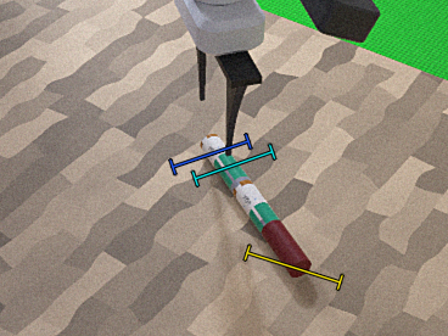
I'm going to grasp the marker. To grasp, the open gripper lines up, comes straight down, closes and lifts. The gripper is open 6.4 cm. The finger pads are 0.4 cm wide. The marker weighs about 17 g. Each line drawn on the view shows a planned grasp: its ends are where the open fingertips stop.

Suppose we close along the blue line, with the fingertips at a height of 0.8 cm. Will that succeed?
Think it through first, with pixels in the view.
Open fingertips: [172, 166] and [248, 141]
Way in: clear.
The fingers overlap it by 0.8 cm from their tips.
Width at the pads: 1.5 cm
Once gripped, the pads press on it about 5° from head-on.
Weight: about 17 g
Center of mass: [251, 201], 5.8 cm horizontally from the middle of where it's gripped
The pads can hold that.
Answer: Yes.
